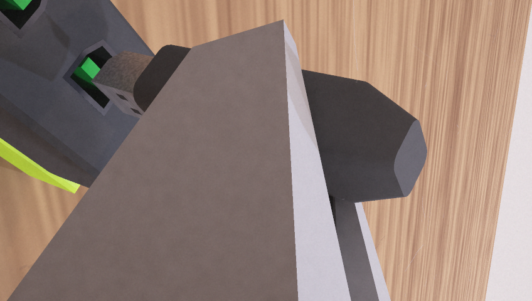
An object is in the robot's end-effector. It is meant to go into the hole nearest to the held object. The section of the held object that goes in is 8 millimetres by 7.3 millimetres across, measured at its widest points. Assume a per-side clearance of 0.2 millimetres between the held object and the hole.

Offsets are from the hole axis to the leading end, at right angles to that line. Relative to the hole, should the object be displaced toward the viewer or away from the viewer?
Away from the viewer
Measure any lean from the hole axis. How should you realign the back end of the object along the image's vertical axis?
Tilt it up
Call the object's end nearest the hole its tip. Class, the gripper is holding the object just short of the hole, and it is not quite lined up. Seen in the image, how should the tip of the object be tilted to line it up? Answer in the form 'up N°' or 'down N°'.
down 3°
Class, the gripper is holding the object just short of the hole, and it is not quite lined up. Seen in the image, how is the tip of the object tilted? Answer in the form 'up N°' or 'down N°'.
up 3°
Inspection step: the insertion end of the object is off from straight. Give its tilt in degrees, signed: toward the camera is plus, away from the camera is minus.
-2°
